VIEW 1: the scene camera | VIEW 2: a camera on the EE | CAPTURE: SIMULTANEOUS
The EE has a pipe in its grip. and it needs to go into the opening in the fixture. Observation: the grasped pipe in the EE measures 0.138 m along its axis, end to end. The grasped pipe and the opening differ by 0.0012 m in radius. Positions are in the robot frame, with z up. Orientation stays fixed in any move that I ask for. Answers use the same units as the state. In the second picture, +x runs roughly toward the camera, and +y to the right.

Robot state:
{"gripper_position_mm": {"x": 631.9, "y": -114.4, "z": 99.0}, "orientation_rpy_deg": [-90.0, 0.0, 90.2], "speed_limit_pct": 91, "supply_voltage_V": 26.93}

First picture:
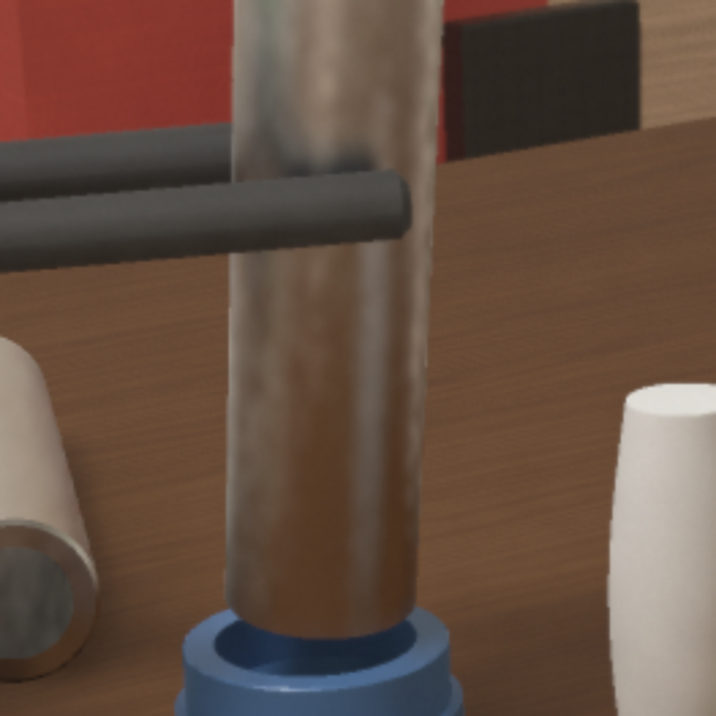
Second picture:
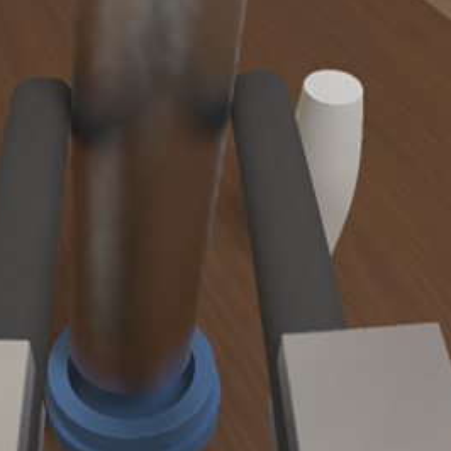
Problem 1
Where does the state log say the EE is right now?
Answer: {"x": 631.9, "y": -114.4, "z": 99.0}

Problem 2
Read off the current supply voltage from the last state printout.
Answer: 26.93 V

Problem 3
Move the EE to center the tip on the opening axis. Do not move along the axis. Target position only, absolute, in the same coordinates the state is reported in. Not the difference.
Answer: {"x": 633.2, "y": -114.4, "z": 99.0}
